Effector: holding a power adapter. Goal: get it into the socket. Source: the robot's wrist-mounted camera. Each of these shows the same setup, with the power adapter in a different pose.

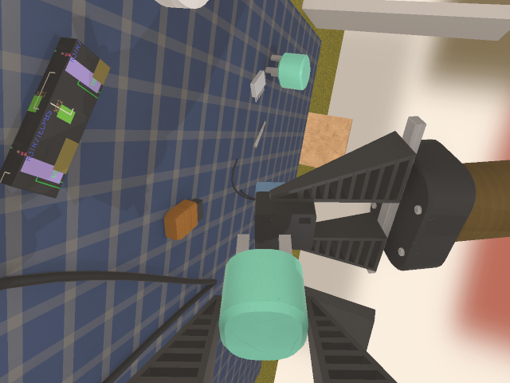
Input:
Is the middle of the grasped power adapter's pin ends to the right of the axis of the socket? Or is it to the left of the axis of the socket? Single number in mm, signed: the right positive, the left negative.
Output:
-12
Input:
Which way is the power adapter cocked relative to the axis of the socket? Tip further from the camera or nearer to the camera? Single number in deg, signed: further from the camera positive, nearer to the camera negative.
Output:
+2
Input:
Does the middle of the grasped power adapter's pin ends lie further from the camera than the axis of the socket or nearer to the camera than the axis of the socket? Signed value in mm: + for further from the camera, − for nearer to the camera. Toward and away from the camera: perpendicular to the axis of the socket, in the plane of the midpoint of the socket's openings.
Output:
+3
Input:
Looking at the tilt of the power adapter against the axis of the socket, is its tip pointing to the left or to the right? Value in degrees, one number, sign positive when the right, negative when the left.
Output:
0
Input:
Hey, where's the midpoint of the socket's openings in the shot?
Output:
(284, 232)

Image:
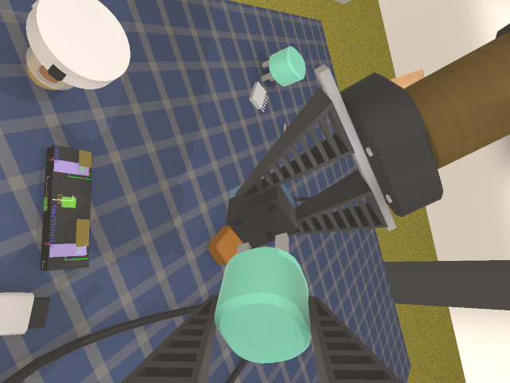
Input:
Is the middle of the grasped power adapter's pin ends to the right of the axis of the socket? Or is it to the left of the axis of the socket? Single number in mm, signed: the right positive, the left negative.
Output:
+4
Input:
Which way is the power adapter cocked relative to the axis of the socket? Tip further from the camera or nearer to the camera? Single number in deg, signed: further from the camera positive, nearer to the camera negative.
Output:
+6
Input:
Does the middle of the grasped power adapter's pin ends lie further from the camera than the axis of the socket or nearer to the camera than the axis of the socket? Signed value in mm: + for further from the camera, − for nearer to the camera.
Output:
+6
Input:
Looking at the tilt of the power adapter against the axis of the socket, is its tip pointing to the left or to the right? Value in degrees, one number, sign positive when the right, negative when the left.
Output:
+4
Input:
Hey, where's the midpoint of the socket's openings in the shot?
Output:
(261, 226)

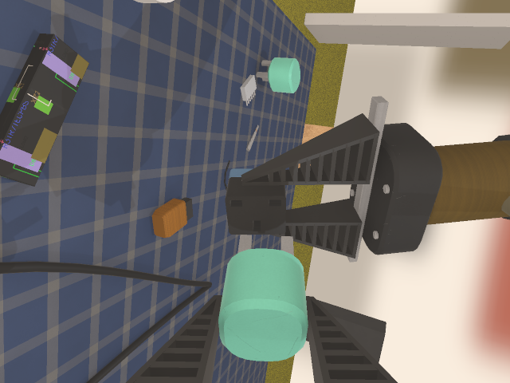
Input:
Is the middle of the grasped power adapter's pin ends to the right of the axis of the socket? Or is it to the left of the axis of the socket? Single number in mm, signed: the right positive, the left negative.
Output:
+6
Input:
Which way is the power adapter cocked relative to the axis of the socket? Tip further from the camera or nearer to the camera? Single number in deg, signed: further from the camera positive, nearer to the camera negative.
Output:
+1
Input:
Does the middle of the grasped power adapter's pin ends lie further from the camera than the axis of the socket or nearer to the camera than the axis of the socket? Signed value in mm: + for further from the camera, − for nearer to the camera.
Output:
+11
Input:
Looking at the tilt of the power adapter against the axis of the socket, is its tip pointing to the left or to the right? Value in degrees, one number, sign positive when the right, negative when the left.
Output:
+1
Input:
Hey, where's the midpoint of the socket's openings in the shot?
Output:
(256, 216)

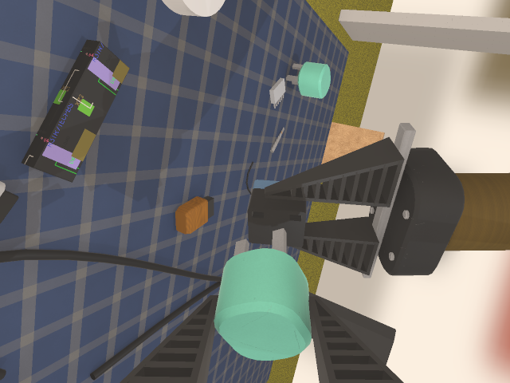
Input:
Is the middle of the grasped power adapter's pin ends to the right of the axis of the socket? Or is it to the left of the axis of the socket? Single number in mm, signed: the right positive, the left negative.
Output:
-3
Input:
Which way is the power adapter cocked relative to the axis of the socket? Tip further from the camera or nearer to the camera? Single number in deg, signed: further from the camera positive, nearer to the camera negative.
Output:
0
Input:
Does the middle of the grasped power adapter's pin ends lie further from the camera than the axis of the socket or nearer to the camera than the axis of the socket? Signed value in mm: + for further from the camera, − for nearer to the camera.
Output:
-1
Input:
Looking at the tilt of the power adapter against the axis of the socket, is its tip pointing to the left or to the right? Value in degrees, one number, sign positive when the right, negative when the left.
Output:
-3
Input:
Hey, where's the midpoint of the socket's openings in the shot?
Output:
(276, 228)

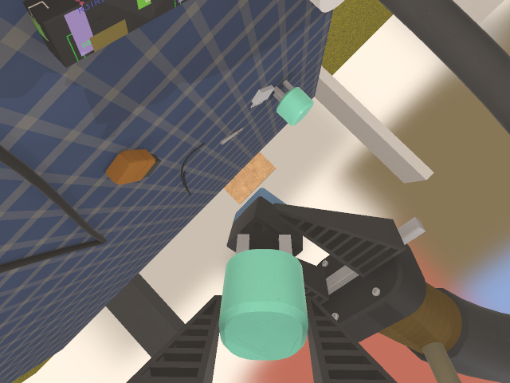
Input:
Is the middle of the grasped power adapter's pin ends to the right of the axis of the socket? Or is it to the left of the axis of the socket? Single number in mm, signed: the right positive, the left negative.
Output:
0
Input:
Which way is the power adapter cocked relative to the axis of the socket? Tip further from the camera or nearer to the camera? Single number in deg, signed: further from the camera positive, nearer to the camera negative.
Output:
-3
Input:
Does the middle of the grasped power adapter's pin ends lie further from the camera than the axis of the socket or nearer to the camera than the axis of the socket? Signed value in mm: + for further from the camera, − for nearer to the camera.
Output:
0
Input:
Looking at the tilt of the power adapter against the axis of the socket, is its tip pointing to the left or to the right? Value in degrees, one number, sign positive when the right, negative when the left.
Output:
-6
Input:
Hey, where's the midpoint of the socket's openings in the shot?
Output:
(264, 247)

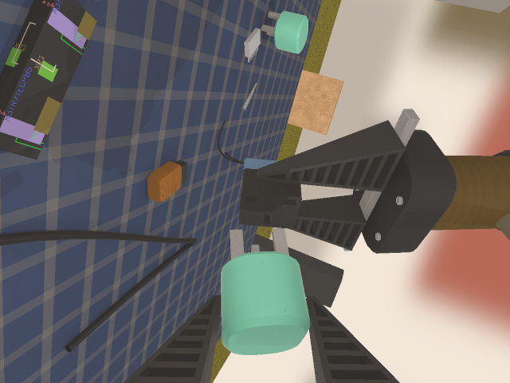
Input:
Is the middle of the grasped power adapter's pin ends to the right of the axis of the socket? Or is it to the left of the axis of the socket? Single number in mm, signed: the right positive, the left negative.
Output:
-7
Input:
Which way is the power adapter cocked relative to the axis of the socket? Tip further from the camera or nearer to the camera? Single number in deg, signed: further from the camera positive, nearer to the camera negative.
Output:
-3
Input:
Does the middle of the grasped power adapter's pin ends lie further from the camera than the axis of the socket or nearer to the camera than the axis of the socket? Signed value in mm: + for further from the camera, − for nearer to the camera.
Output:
+1
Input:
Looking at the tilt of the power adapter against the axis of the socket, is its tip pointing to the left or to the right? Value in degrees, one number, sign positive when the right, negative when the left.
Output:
-7
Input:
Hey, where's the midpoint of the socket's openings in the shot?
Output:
(269, 211)

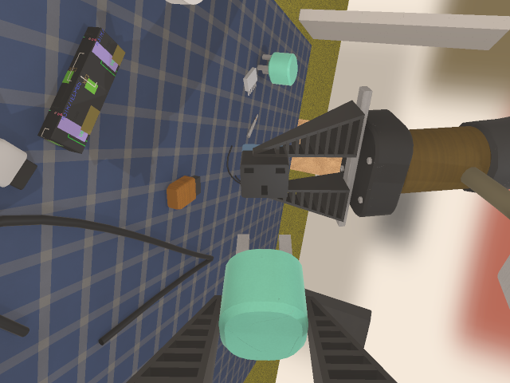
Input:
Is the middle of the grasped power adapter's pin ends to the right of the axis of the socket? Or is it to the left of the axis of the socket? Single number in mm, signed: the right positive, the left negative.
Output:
0
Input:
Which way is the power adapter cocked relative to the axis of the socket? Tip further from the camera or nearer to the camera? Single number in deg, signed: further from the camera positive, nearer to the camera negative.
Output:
0
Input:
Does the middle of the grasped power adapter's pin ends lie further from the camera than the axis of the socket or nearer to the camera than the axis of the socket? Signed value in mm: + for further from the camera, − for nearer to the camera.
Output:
0
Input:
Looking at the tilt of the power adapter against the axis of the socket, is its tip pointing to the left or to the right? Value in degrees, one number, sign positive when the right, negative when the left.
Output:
0
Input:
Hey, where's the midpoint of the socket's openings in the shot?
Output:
(264, 181)
